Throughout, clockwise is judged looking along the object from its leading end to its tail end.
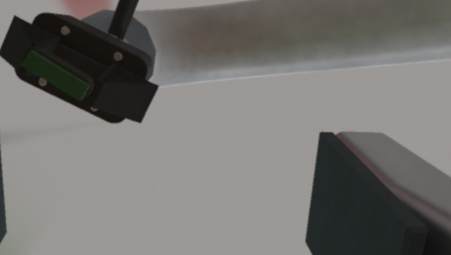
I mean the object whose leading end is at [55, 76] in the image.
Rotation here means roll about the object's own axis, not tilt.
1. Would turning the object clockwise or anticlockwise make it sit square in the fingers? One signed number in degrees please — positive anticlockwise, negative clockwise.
6
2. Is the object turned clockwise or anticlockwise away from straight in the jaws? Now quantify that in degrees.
6 degrees clockwise
